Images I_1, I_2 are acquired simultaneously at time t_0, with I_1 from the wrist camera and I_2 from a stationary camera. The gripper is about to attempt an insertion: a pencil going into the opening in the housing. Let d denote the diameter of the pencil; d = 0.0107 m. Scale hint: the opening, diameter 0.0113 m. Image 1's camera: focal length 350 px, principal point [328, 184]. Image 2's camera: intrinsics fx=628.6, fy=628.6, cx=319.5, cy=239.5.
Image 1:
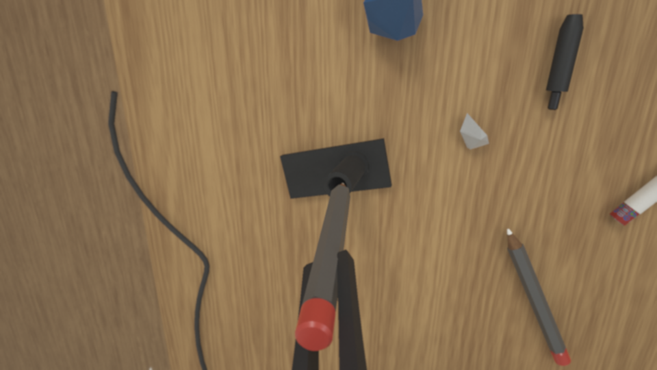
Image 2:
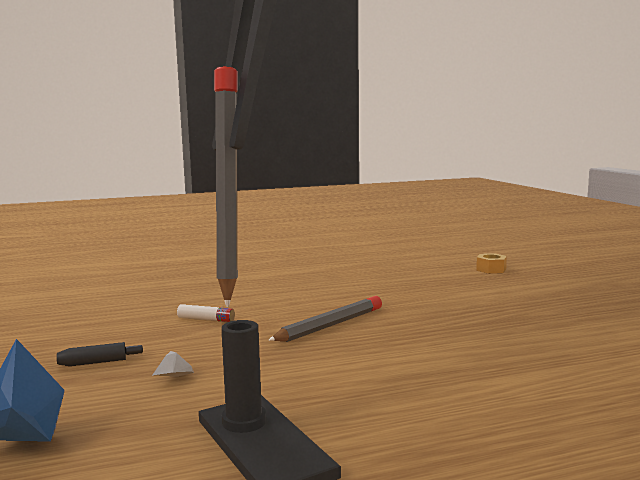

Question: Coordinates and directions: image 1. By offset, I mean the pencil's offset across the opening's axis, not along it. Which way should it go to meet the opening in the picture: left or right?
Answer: Left

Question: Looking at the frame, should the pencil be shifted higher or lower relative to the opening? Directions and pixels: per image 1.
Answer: Lower

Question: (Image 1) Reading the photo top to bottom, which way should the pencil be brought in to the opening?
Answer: Toward the bottom

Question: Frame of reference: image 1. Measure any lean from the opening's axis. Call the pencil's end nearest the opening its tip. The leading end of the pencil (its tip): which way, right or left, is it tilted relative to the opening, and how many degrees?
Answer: Left, 10°

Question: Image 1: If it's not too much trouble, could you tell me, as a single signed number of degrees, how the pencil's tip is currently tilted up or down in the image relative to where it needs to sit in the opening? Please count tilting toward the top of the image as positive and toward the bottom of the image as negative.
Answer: +4°
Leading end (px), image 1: [342, 184]
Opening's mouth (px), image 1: [337, 186]
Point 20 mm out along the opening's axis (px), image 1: [327, 197]
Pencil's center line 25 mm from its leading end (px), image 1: [339, 202]
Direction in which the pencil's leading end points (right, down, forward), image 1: [0.11, -0.38, 0.92]
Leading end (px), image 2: [227, 306]
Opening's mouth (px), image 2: [239, 325]
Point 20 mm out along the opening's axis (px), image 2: [237, 285]
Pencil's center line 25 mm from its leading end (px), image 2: [227, 254]
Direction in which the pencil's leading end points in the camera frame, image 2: [0.00, 1.00, 0.02]
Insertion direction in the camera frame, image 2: [0.02, 0.98, 0.21]
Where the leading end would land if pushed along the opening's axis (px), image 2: [228, 323]
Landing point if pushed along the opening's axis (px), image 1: [346, 179]
